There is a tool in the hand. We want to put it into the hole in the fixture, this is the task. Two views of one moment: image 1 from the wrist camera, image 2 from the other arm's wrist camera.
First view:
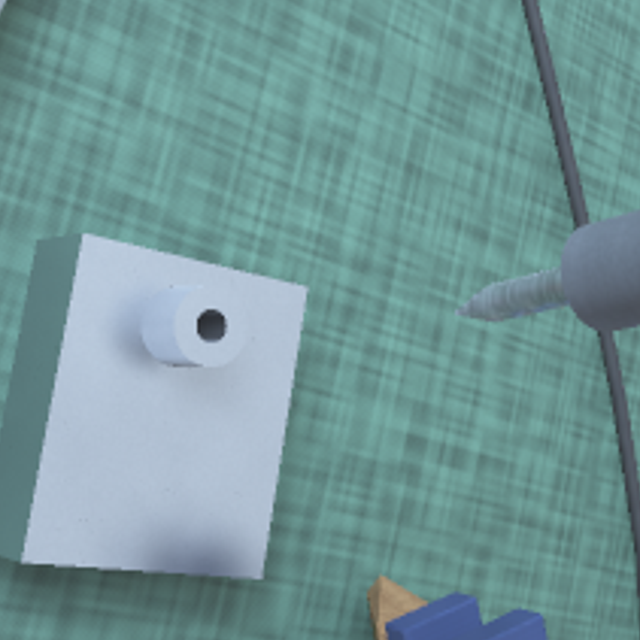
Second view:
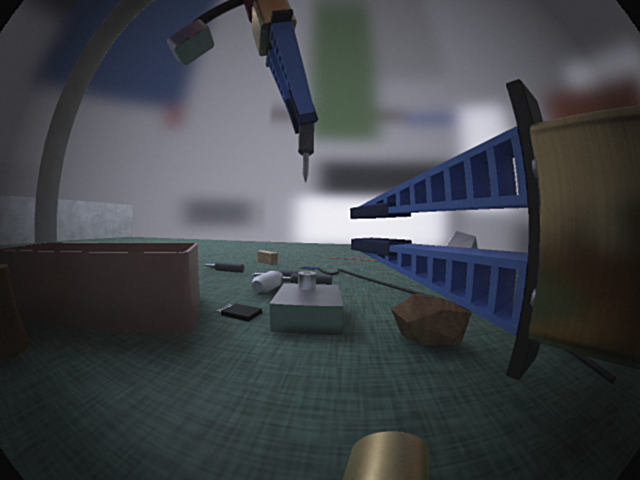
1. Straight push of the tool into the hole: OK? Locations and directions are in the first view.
No. Swing the tool's rear end 7.7° down in the image, pivoting on its tip. Move the tool 1.3 mm down in the image and 3.0 mm farther from the camera. Then slide it straight in.
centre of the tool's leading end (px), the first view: (457, 312)
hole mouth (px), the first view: (211, 326)
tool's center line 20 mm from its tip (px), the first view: (552, 289)
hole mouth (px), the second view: (307, 273)
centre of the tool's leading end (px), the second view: (305, 182)
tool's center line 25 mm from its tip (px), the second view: (306, 155)
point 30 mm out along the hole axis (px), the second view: (307, 237)
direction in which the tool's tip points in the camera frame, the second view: [0.00, 1.00, -0.08]
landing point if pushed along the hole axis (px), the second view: (303, 272)
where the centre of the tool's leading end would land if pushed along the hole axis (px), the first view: (197, 319)
